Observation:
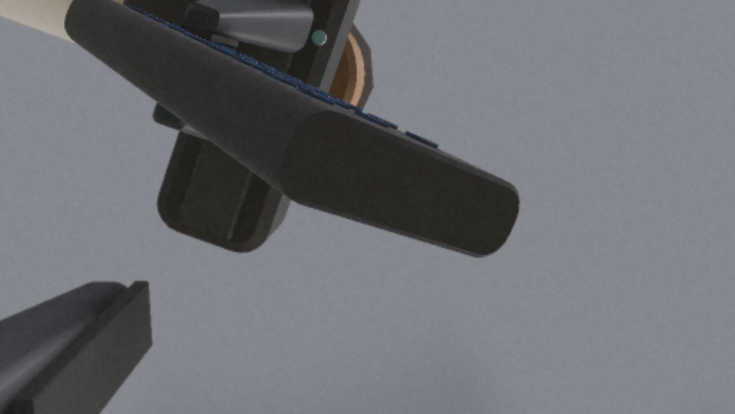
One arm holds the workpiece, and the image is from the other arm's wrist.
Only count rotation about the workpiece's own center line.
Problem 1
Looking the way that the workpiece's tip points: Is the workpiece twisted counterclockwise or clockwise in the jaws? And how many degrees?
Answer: 5° counterclockwise

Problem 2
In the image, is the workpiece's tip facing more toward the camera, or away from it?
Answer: Toward

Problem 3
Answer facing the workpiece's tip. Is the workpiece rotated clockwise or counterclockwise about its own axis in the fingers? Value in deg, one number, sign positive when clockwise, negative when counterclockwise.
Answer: 5

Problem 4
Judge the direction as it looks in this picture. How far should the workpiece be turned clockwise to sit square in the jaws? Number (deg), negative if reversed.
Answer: -5
